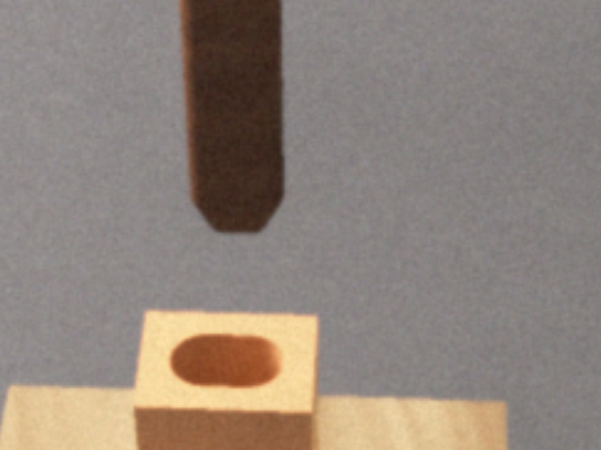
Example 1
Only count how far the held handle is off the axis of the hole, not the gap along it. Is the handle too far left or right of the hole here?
right
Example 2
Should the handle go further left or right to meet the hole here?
left
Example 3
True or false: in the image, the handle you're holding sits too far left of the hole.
False
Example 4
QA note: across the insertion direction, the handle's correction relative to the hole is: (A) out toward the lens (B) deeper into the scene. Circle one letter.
B
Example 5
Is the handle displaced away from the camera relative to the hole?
No
